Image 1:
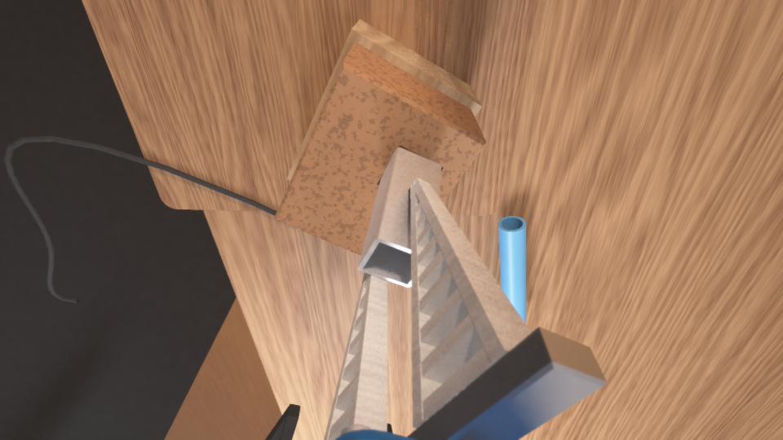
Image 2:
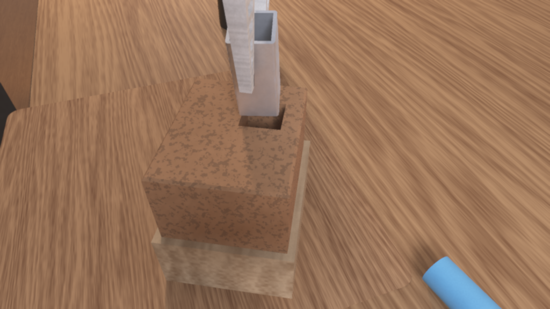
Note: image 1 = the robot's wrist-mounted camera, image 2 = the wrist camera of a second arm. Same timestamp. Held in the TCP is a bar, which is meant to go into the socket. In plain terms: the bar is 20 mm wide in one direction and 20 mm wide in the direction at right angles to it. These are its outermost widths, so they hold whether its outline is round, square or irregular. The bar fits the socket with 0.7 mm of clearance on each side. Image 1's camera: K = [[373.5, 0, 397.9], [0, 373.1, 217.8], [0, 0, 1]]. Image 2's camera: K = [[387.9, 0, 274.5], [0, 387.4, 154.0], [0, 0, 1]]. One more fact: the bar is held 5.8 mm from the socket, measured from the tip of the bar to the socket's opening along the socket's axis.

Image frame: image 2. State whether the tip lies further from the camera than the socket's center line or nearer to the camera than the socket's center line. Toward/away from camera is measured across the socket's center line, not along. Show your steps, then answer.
Image 2: tip at [260, 100], socket at [262, 114]
Image 1: tip at [410, 173], socket at [409, 176]
Let g be the gap along the axis, d the offset away from image 2's camera, and s the offset to the right in image 2
s ≈ -1.2 mm
In image 2 it looks 7.3 mm out along the axis: 0.78 g + 0.62 d = 7.3
In image 1 it looks -1.3 mm out along the axis: 0.46 g - 0.83 d + 0.3 s = -1.3
Solving: g = 5.9 mm, d = 4.4 mm
So: Further
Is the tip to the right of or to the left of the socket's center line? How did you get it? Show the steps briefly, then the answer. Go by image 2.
Tip at [260, 100], socket at [262, 114]
Gap along the axis ≈ 5.8 mm
Pushed straight in, it lands at [260, 109]
Its miss has a component of 2.4 px to the left
Scale that way ≈ 1.93 px/mm
Offset = 2.4 / 1.93 = 1.2 mm
So: Left
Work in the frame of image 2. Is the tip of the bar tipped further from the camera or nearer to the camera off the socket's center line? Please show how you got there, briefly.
Tip at [260, 100]
30 mm back along its center line: [255, 57]
If it were straight, that would be at [258, 47]
The difference has a component of 8.2 px nearer to the camera
At about 1.13 px/mm, that's 8.2 / 1.13 = 7.3 mm
Its back end leans asin(7.3 / 30) = 14° that way, so its tip points further from the camera
So: Further
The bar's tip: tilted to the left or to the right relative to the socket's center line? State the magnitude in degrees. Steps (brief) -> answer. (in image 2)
Tip at [260, 100]
30 mm back along its center line: [255, 57]
If it were straight, that would be at [258, 47]
The difference has a component of 3.3 px to the left
At about 2.21 px/mm, that's 3.3 / 2.21 = 1.5 mm
Its back end leans asin(1.5 / 30) = 3° that way, so its tip points to the right
So: Right, 3 degrees
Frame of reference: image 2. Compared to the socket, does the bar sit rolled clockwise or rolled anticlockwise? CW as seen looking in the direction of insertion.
Anticlockwise
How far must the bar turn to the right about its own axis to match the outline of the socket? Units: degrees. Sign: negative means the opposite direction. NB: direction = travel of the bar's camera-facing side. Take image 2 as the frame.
-5
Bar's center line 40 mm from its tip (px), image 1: [397, 247]
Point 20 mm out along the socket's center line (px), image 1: [410, 200]
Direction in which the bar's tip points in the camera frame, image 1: [0.13, -0.72, 0.68]
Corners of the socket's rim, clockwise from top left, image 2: [246, 100], [286, 104], [280, 130], [238, 125]
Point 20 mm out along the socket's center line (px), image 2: [262, 81]
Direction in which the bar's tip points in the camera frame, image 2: [0.04, 0.52, 0.85]
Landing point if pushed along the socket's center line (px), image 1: [410, 166]
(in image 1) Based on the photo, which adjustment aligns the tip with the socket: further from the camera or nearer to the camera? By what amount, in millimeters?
Further, 4.5 mm
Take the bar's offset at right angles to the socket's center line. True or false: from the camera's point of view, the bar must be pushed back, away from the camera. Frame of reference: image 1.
True
